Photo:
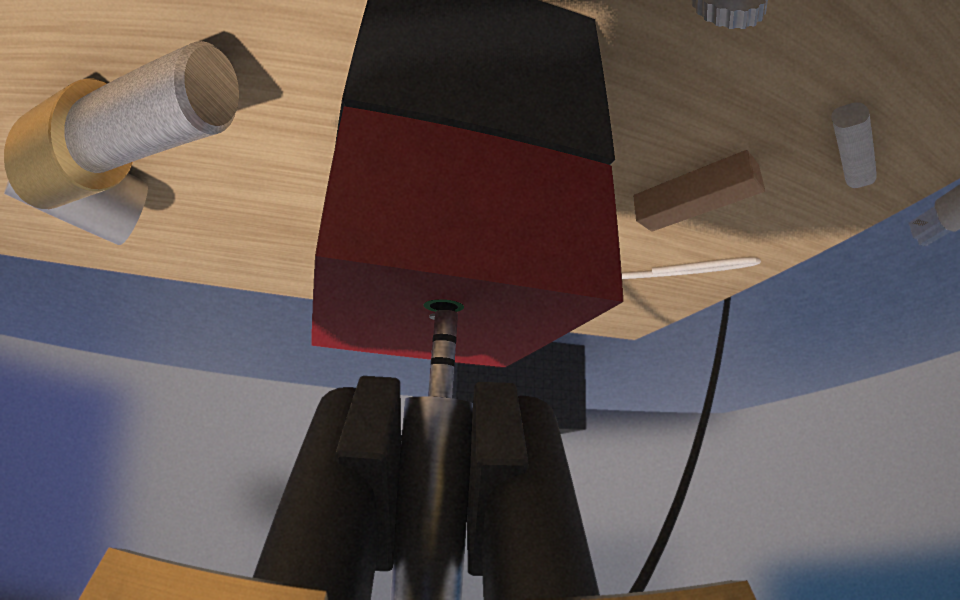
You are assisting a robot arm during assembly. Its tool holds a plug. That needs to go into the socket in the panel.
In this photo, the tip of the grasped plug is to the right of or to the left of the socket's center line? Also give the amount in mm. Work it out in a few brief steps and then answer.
Tip at [446, 310], socket at [443, 306]
Gap along the axis ≈ 0.2 mm
Pushed straight in, it lands at [447, 309]
Its miss has a component of 3.4 px to the right
Scale that way ≈ 6.66 px/mm
Offset = 3.4 / 6.66 = 0.5 mm
=> right, 0.5 mm
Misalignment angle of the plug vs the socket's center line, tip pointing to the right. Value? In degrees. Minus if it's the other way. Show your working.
Tip at [446, 310]
30 mm back along its center line: [431, 512]
If it were straight, that would be at [437, 513]
The difference has a component of 6.3 px to the left
At about 7.15 px/mm, that's 6.3 / 7.15 = 0.9 mm
Its rear end leans asin(0.9 / 30) = 2° that way, so its tip points to the right
=> 2
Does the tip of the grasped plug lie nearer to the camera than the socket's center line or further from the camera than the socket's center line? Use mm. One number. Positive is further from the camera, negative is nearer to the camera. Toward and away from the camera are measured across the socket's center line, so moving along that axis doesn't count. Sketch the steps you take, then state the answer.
Tip at [446, 310], socket at [443, 306]
Gap along the axis ≈ 0.2 mm
Pushed straight in, it lands at [447, 309]
Its miss has a component of 2.7 px further from the camera
Scale that way ≈ 2.11 px/mm
Offset = 2.7 / 2.11 = 1.3 mm
=> 1.3
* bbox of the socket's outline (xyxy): [429, 301, 457, 310]
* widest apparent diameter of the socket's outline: 28 px
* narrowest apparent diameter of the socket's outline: 9 px
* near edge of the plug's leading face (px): [447, 307]
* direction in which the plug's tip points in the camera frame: [0.06, -0.94, 0.33]
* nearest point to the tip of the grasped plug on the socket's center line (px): [443, 307]
